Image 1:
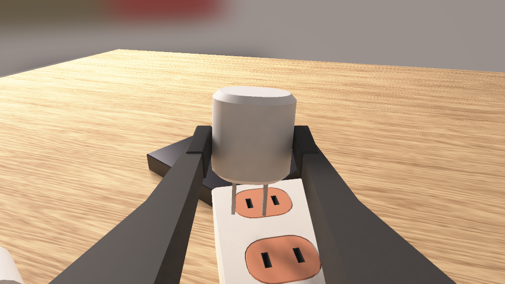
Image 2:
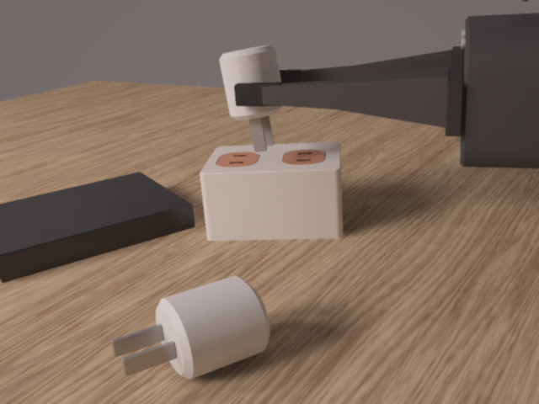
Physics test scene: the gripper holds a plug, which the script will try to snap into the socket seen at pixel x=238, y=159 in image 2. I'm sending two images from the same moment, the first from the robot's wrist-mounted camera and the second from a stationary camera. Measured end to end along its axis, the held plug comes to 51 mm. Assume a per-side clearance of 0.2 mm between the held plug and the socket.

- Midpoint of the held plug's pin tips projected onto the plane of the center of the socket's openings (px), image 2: [265, 163]
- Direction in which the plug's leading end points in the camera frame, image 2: [0.17, 0.95, 0.27]
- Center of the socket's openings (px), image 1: [262, 201]
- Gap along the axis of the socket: 7.9 mm
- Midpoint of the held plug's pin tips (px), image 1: [248, 211]
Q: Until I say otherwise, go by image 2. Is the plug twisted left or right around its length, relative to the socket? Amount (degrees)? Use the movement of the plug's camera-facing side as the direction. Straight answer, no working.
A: Left, 11 degrees
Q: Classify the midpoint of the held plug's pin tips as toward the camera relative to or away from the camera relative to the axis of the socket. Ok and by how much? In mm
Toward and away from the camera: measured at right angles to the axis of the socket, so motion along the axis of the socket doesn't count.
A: Toward, 11.9 mm
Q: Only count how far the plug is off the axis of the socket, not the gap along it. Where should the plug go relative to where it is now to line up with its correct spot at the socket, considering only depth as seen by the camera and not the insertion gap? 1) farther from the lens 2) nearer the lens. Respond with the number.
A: 1
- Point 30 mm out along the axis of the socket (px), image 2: [233, 104]
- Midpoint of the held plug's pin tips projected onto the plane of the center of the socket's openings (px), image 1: [248, 226]
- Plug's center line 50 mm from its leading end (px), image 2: [246, 50]
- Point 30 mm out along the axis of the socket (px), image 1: [263, 145]
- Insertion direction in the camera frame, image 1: [0.00, 0.90, 0.44]
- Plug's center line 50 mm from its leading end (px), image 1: [254, 93]
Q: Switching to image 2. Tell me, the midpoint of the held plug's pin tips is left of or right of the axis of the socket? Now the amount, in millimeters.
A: Right, 14.5 mm
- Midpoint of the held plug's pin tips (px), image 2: [264, 148]
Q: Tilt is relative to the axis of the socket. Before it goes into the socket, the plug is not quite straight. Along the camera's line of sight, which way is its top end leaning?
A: Away from the camera
